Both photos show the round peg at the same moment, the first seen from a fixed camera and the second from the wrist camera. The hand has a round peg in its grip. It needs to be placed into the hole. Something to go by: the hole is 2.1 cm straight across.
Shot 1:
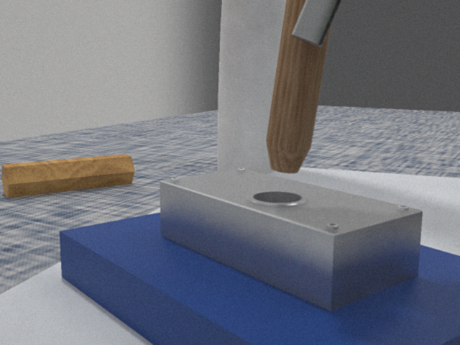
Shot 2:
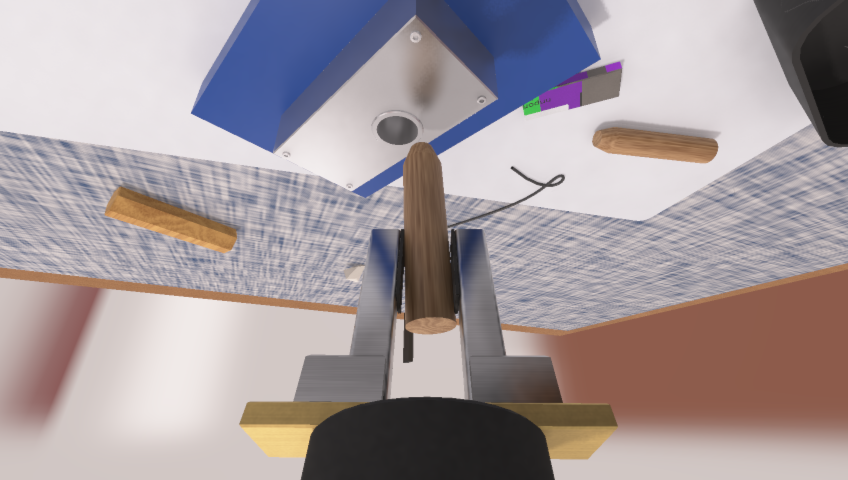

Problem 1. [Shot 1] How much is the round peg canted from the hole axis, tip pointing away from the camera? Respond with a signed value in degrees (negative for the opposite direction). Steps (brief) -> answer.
If it were straight, the round peg would be seen about 79° from end-on
It's seen about 77° from end-on
Its tail end leans 79 - 77 = 2° closer to the camera, so its tip points farther from the camera
Final answer: +2

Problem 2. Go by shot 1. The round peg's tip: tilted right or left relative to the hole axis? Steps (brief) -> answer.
Tip at (284, 169)
30 mm back along its center line: (295, 95)
If it were straight, that would be at (286, 94)
The difference has a component of 9.6 px right
At about 2.57 px/mm, that's 9.6 / 2.57 = 3.7 mm
Its tail end leans asin(3.7 / 30) = 7° that way, so its tip points left
Final answer: Left

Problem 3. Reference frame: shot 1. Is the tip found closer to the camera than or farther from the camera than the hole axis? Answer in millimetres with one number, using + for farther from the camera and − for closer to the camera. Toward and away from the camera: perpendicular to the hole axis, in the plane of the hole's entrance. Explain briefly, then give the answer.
Shot 1: tip at (284, 169), hole at (277, 197)
Shot 2: tip at (421, 150), hole at (397, 131)
Let g be the gap along the axis, d the offset away from shot 1's camera, and s the offset to the right in shot 1
s ≈ 2.6 mm
In shot 1 it looks 11.1 mm out along the axis: 0.97 g + 0.23 d = 11.1
In shot 2 it looks 11.9 mm across the axis (right is positive): -1.0 d - 0.09 s = 11.9
Solving: g = 14.3 mm, d = -12.1 mm
Final answer: -12.1
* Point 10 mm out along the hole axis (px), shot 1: (277, 174)
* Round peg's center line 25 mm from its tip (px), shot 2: (423, 190)
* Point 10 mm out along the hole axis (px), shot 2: (396, 146)
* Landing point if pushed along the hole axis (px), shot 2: (421, 127)
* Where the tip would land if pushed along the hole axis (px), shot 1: (283, 204)
